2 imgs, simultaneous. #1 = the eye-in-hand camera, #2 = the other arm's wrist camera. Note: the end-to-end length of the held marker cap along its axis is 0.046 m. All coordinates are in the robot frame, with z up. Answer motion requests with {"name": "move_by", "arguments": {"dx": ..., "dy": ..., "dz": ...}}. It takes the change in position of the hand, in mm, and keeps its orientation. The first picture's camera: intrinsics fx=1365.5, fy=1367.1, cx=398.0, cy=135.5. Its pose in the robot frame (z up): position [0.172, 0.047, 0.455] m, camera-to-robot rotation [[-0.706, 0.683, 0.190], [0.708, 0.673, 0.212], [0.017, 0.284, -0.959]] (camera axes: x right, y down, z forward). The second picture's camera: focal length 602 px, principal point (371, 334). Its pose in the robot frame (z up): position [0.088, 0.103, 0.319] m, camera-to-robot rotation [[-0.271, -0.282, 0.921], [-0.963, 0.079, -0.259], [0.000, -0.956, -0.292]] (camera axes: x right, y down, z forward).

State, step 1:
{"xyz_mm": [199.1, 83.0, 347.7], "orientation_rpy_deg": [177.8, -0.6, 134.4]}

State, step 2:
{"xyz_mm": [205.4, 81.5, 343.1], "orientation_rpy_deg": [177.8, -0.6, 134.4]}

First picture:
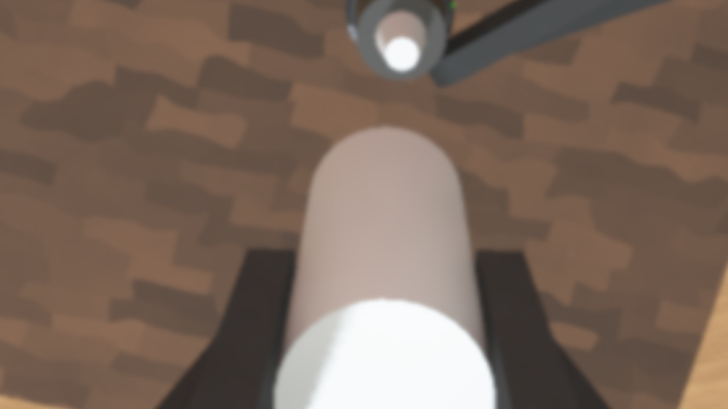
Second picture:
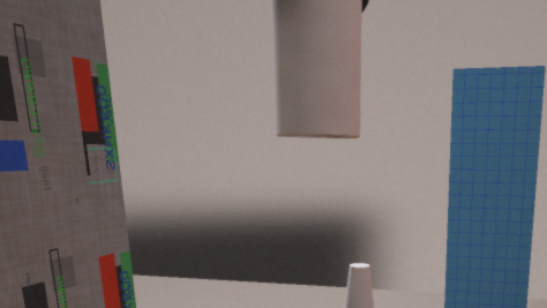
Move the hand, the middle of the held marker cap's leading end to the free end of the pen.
{"name": "move_by", "arguments": {"dx": -8.6, "dy": -5.6, "dz": -22.9}}
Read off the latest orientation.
[177.8, -0.6, 134.4]
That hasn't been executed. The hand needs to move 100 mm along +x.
{"name": "move_by", "arguments": {"dx": 100.0, "dy": 0.0, "dz": 0.0}}
